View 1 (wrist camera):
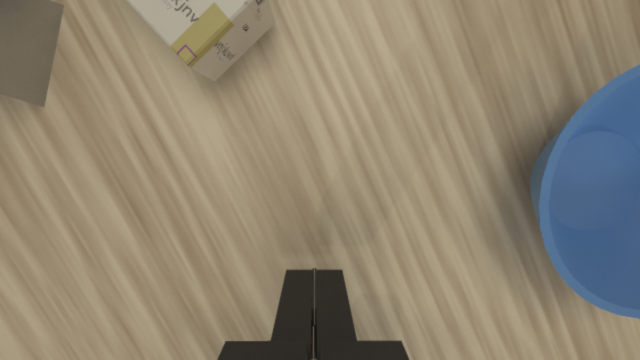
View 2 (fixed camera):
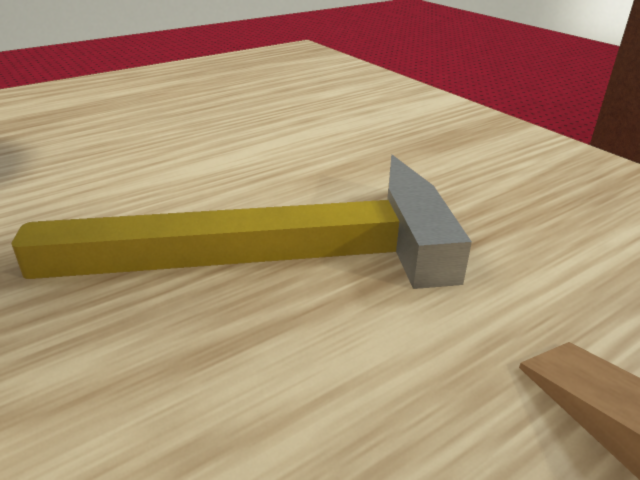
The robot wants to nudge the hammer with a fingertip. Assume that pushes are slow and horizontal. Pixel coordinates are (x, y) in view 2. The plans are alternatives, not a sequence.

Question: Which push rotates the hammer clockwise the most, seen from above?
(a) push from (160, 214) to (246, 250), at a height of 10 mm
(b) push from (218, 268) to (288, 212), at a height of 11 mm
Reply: (b)
